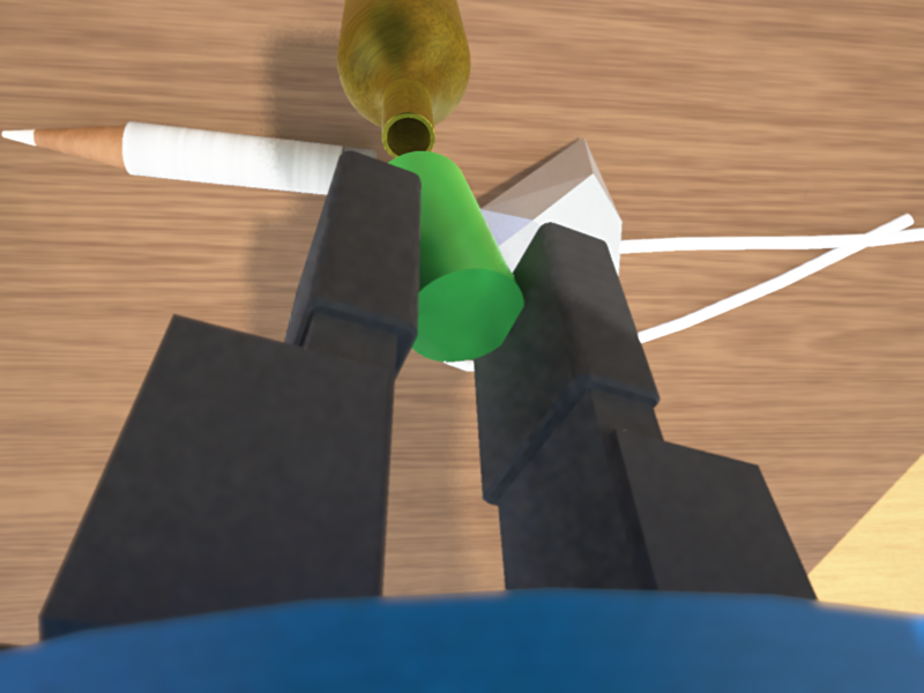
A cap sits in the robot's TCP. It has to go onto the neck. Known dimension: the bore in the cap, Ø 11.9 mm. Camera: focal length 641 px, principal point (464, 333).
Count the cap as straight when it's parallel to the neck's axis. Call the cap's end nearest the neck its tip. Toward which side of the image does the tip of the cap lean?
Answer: Left
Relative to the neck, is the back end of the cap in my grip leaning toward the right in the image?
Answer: Yes
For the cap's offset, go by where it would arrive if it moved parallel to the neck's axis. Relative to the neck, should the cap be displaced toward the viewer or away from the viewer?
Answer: Toward the viewer
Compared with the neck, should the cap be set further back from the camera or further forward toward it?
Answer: Further forward
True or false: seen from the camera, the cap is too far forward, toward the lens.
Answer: False
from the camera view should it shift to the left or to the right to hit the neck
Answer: to the left
